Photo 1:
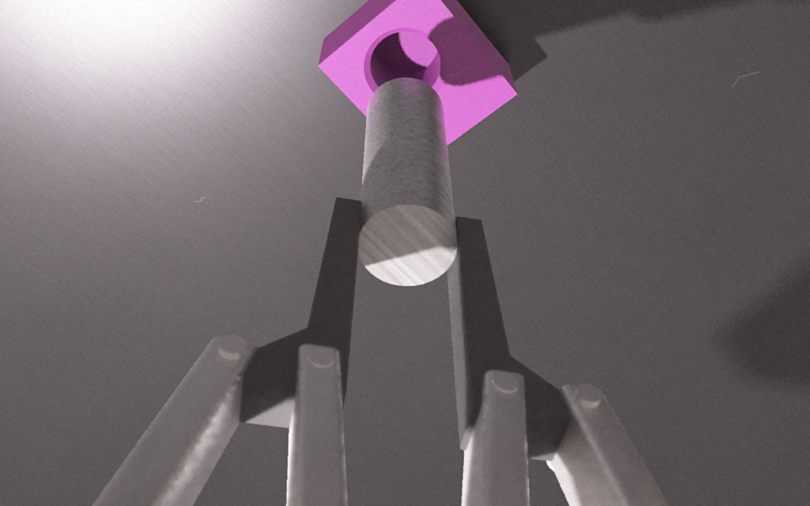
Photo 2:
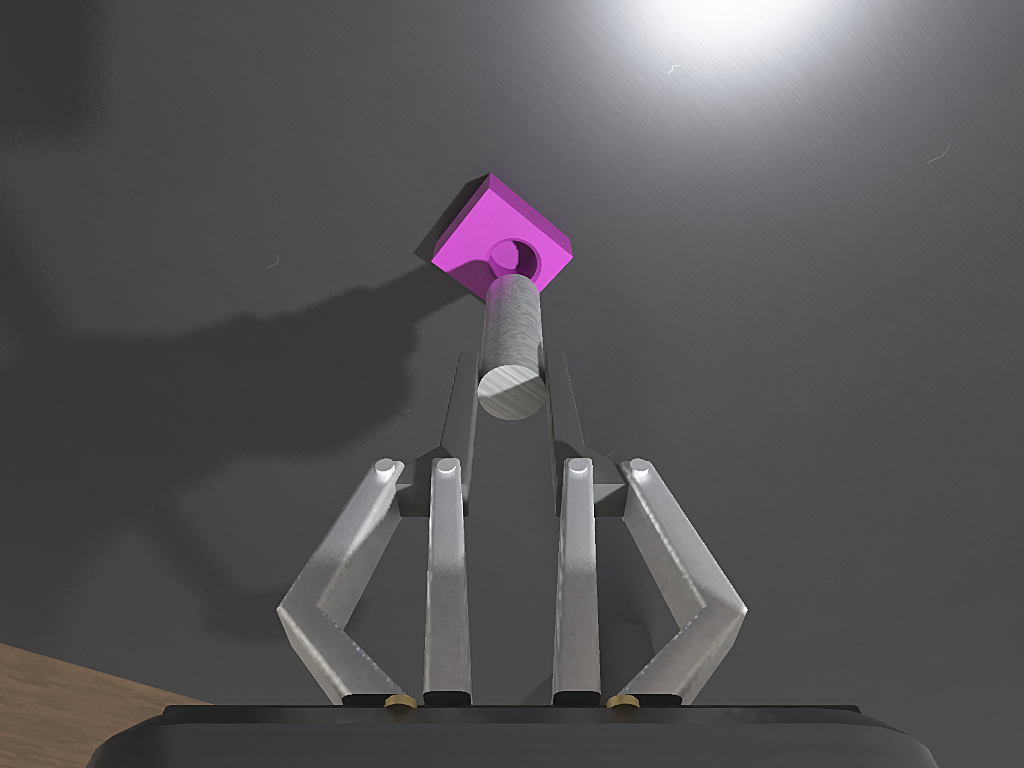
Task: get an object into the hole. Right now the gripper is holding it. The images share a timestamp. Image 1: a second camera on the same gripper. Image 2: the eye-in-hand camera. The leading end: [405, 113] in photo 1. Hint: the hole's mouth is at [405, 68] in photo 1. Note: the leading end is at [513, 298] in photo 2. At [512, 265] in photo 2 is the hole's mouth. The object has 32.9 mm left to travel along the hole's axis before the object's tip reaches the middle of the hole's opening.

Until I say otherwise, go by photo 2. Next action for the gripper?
It's lined up and straight, so push it straight in.
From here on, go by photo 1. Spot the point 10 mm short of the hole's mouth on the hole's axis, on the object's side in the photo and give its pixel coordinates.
[405, 81]
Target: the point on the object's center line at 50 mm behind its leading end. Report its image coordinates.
[406, 206]
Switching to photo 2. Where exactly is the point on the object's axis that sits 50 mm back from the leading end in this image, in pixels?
[512, 364]
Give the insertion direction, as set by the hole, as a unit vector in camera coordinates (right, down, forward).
[0.00, -0.58, 0.81]
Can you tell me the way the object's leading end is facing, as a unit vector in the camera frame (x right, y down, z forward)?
[0.01, -0.58, 0.81]
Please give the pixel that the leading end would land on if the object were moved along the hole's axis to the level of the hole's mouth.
[513, 265]
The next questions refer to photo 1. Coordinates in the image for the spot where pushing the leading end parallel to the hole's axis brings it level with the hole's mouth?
[404, 68]
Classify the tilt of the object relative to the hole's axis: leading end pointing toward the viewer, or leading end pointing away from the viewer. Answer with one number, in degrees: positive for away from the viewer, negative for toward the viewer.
0
